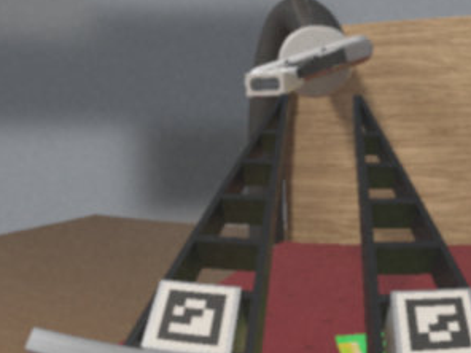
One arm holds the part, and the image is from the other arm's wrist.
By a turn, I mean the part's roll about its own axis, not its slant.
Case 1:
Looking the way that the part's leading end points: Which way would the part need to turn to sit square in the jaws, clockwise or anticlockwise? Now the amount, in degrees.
clockwise, 15°
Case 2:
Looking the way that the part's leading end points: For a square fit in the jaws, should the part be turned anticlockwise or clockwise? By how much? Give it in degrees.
clockwise, 15°
